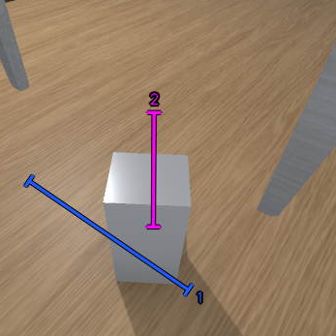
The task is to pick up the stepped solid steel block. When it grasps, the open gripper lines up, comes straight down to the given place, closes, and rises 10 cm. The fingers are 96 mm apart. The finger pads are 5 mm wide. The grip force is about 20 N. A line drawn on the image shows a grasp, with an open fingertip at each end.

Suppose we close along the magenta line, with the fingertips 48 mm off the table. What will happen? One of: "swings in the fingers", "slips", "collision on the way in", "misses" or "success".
collision on the way in
